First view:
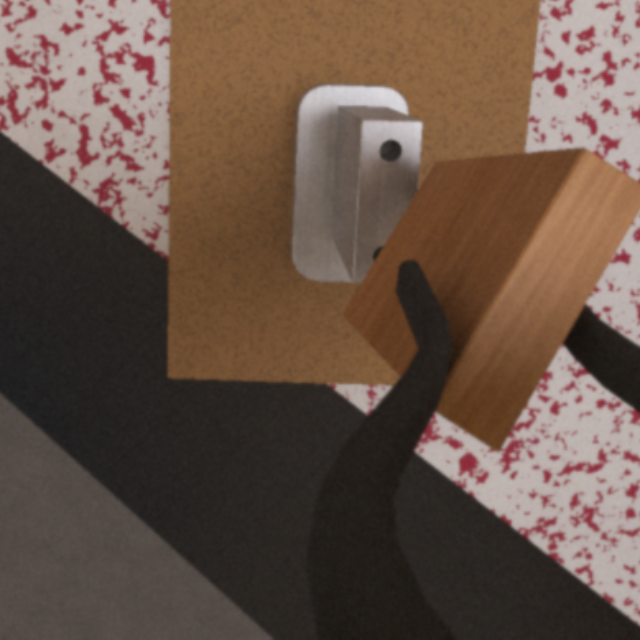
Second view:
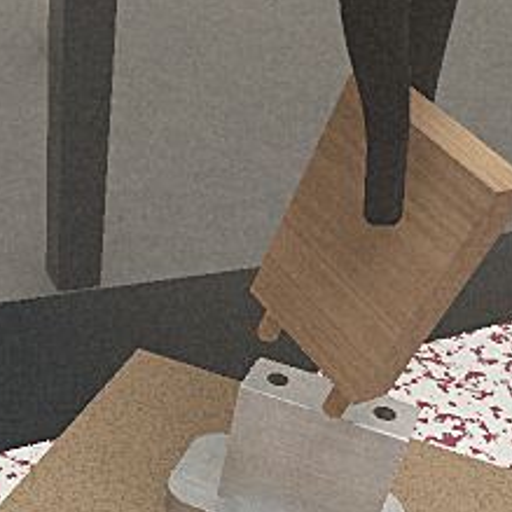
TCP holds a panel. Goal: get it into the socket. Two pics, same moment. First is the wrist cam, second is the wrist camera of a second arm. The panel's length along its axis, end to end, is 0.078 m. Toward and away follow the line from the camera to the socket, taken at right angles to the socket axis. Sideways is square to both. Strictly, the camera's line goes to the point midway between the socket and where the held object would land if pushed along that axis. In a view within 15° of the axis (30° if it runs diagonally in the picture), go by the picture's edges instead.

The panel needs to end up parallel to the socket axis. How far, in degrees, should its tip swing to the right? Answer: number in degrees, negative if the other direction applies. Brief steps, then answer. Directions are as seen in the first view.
Tip at (395, 245)
50 mm back along its center line: (467, 270)
If it were straight, that would be at (455, 324)
The difference has a component of 11.5 px to the right
At about 4.9 px/mm, that's 11.5 / 4.9 = 2.3 mm
Its back end leans asin(2.3 / 50) = 3° that way, so its tip points to the left
Answer: 3
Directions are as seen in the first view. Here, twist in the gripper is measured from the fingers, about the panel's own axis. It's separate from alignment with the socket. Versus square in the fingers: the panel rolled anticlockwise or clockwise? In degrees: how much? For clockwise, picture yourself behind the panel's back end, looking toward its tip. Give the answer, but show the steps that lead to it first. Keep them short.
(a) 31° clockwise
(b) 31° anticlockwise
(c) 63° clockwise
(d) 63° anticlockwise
Across its tip, its midline runs from (360, 301) to (429, 189)
Square in the fingers, that would run from (394, 312) to (395, 178)
So it's rolled about 31° clockwise
Answer: a
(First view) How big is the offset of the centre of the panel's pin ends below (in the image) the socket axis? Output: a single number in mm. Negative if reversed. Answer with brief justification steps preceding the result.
Tip at (395, 245), socket at (387, 204)
Gap along the axis ≈ 5.7 mm
Pushed straight in, it lands at (390, 238)
Its miss has a component of 34.6 px toward the bottom of the picture
Scale that way ≈ 3.26 px/mm
Offset = 34.6 / 3.26 = 10.6 mm
Answer: 10.6
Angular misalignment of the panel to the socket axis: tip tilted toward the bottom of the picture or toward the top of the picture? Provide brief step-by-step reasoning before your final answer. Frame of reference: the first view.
Tip at (395, 245)
50 mm back along its center line: (467, 270)
If it were straight, that would be at (455, 324)
The difference has a component of 50.8 px toward the top of the picture
At about 4.62 px/mm, that's 50.8 / 4.62 = 11.0 mm
Its back end leans asin(11.0 / 50) = 13° that way, so its tip points toward the bottom of the picture
Answer: down
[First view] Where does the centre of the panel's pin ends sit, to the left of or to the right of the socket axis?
right
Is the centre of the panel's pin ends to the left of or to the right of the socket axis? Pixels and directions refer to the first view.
right
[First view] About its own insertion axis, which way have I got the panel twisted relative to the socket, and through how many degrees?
Clockwise, through 31 degrees.
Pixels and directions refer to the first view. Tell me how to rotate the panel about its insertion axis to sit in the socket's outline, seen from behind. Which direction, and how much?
Counterclockwise, 31 degrees
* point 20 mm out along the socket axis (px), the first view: (404, 223)
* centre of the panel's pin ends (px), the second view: (297, 372)
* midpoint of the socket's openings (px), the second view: (330, 396)
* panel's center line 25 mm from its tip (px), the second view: (334, 307)
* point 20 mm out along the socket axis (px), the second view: (346, 339)
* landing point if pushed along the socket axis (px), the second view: (293, 387)
